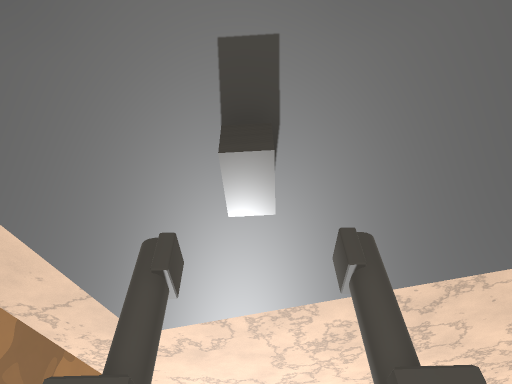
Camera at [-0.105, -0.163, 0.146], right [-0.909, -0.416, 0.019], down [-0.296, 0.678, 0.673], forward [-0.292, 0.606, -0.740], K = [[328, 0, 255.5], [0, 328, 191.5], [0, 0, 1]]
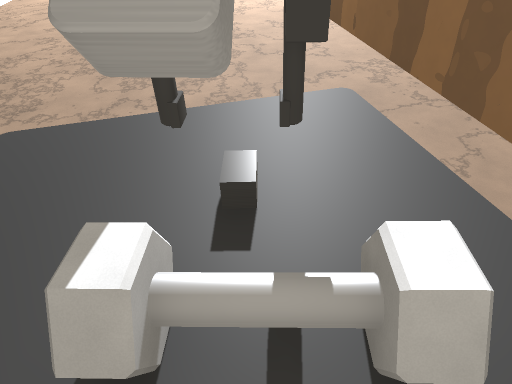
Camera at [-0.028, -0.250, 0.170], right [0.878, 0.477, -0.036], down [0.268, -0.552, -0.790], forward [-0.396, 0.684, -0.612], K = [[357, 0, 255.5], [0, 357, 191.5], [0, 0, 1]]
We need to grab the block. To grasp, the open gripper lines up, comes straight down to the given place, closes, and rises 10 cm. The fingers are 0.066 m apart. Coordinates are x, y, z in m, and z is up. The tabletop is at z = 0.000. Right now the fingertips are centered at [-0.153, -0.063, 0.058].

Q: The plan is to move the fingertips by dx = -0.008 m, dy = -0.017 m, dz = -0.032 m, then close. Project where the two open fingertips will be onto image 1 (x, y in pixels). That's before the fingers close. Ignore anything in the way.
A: [218, 178] and [357, 174]

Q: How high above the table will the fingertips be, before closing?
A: 0.027 m

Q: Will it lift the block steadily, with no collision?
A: No.

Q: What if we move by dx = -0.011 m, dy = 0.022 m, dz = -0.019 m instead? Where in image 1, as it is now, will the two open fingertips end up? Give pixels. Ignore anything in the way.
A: [195, 247] and [322, 243]

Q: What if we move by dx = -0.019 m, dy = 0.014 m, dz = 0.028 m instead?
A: [205, 335] and [368, 330]

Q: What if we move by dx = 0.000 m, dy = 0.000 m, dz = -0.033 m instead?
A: [190, 194] and [322, 191]

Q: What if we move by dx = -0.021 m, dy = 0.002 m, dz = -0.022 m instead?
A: [227, 225] and [359, 222]
